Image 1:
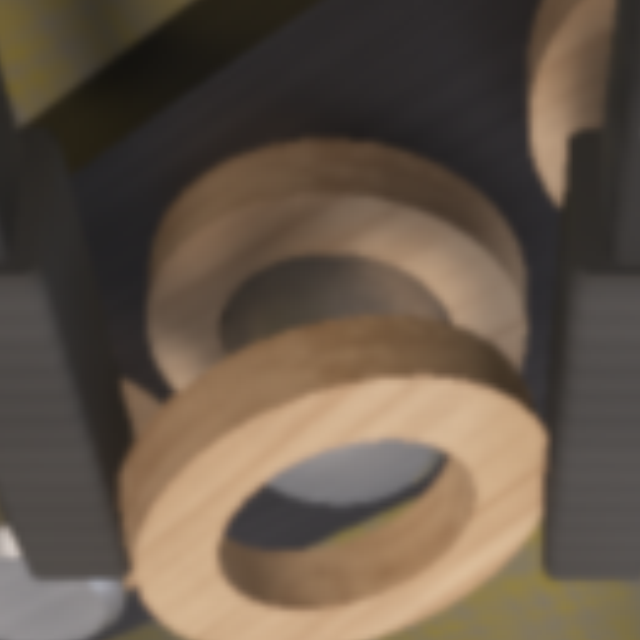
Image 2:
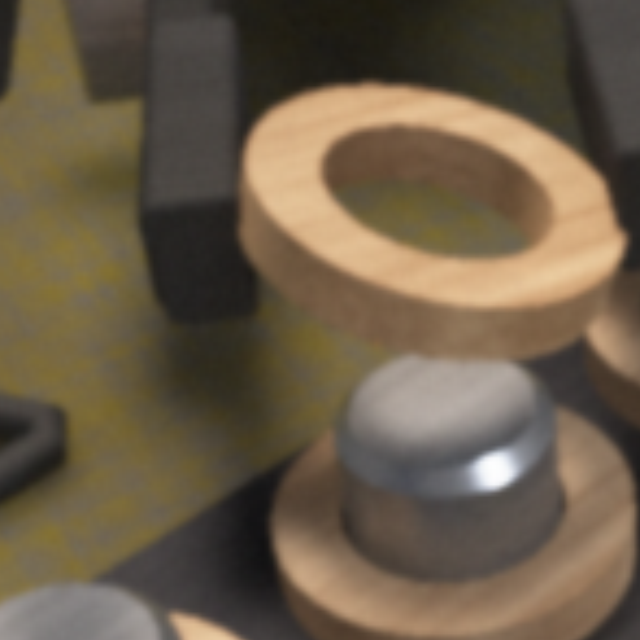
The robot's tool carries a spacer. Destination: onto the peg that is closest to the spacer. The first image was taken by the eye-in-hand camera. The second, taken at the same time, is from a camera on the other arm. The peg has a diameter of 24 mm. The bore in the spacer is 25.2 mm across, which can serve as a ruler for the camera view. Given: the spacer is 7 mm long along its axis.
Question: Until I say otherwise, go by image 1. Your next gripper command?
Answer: Tilt the spacer's back end 17 deg left, pivoting on its leading end. Move the spacer 0.7 mm right and 12.3 mm away from the camera. Then slide it straight on.
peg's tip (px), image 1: (334, 445)
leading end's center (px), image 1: (327, 469)
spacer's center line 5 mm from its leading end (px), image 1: (341, 511)
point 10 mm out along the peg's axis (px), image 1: (332, 526)
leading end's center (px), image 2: (425, 246)
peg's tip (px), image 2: (442, 406)
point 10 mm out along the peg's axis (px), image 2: (434, 331)
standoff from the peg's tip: 12.1 mm
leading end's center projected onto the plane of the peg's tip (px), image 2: (435, 337)
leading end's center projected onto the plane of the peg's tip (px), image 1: (330, 365)
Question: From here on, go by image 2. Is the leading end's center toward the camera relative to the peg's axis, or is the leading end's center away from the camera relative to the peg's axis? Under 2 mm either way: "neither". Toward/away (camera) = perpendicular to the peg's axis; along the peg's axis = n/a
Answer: away
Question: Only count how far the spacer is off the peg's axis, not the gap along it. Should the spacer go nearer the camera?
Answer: Yes
